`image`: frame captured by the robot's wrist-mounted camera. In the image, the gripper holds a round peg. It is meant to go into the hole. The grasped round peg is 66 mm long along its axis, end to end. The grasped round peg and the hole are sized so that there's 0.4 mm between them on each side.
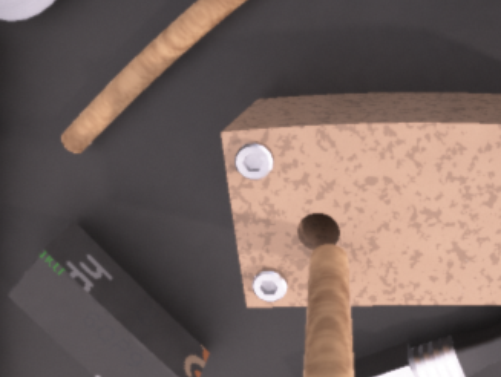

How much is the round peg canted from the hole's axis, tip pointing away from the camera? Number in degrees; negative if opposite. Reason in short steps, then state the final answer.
If it were straight, the round peg would be seen about 26° from end-on
It's seen about 33° from end-on
Its rear end leans 33 - 26 = 7° away from the camera, so its tip points towards the camera
=> -7
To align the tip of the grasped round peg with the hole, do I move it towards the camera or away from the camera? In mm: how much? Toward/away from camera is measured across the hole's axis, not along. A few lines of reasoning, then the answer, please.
Tip at (328, 258), hole at (318, 232)
Gap along the axis ≈ 3.6 mm
Pushed straight in, it lands at (330, 250)
Its miss has a component of 15.3 px away from the camera
Scale that way ≈ 4.88 px/mm
Offset = 15.3 / 4.88 = 3.1 mm
=> 3.1 mm towards
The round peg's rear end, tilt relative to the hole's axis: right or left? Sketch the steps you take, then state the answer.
Tip at (328, 258)
30 mm back along its center line: (328, 376)
If it were straight, that would be at (311, 356)
The difference has a component of 21.0 px right
At about 7.26 px/mm, that's 21.0 / 7.26 = 2.9 mm
Its rear end leans asin(2.9 / 30) = 6° that way, so its tip points left
=> Right
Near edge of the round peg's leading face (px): (332, 245)
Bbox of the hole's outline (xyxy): [297, 212, 339, 251]
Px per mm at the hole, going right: 5.4
